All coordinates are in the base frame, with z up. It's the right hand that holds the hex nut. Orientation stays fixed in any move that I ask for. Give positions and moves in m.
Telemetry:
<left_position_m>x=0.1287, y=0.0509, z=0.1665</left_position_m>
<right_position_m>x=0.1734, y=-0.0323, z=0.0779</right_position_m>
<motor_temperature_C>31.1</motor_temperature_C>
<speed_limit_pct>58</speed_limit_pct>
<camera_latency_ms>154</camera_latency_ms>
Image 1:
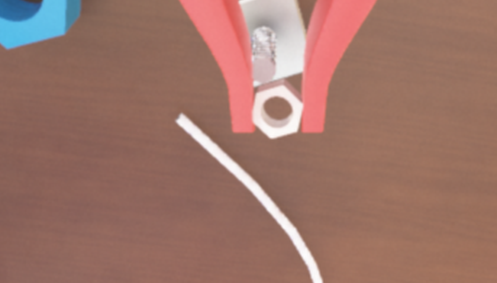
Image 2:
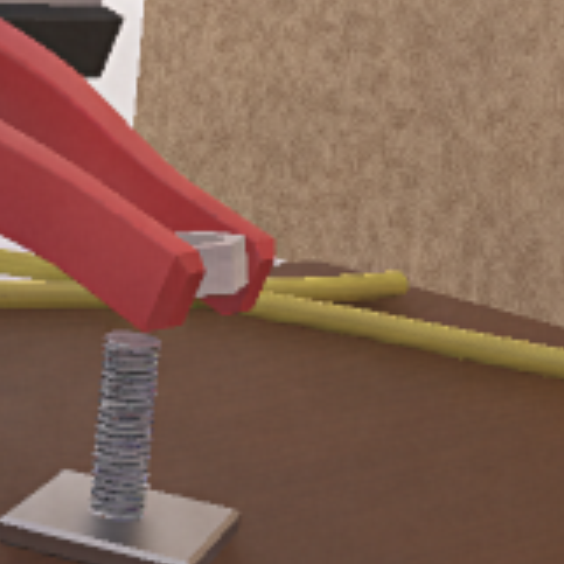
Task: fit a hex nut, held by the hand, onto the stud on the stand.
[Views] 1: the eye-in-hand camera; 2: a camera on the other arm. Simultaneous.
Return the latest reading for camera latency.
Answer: 154 ms
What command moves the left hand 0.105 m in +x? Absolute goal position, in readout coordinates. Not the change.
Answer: x=0.2337, y=0.0509, z=0.1665
